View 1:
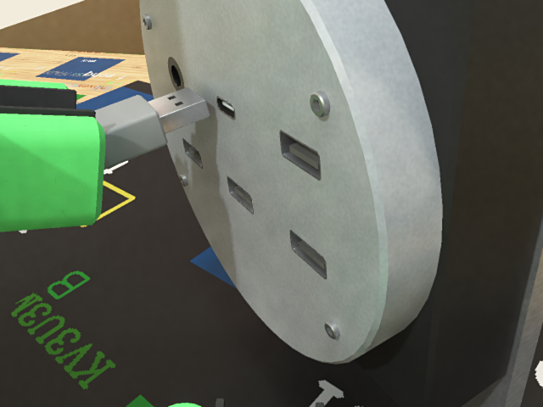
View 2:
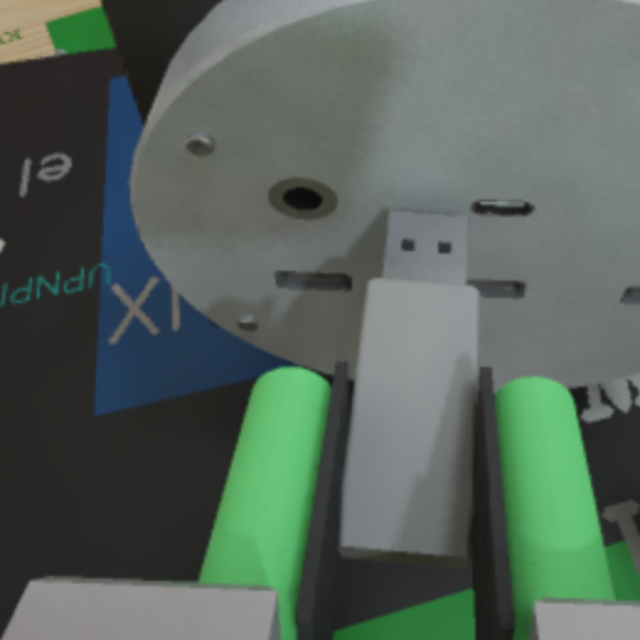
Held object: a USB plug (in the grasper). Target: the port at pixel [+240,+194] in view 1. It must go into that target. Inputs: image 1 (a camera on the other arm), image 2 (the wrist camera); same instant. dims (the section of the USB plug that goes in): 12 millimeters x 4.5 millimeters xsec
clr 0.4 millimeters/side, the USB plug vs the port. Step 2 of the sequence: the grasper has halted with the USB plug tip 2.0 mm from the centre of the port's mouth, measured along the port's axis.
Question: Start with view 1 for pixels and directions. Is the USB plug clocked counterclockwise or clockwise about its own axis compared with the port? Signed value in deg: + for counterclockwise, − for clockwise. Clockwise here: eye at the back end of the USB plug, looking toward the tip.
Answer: +0.7

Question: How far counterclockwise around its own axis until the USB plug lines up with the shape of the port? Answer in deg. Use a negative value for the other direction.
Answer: -0.7

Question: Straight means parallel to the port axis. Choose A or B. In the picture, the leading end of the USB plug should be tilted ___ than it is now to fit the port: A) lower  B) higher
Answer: A

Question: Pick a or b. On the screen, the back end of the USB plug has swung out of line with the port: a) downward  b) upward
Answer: a

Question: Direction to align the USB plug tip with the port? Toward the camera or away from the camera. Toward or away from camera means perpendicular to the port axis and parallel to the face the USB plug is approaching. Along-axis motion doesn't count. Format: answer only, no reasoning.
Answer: Away

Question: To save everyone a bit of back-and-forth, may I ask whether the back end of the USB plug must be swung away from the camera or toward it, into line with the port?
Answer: Toward

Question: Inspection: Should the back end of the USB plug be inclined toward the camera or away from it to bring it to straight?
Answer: The back end should be inclined 4.5° toward the camera.

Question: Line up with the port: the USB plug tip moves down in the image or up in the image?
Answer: Down
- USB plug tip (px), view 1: (199, 101)
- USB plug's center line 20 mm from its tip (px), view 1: (122, 130)
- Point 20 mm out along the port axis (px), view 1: (167, 223)
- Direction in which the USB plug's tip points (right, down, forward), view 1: [0.86, -0.41, 0.31]
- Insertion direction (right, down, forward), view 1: [0.85, -0.36, 0.39]
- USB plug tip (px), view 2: (428, 219)
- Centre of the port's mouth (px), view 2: (487, 288)
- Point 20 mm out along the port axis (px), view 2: (492, 404)
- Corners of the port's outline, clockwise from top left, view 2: (451, 279), (525, 282), (521, 297), (450, 294)
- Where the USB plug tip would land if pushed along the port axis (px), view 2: (428, 208)
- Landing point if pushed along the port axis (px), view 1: (206, 98)

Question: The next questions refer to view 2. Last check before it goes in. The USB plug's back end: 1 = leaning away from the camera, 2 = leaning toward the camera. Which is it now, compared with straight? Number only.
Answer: 1

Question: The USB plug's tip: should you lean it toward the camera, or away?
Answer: away
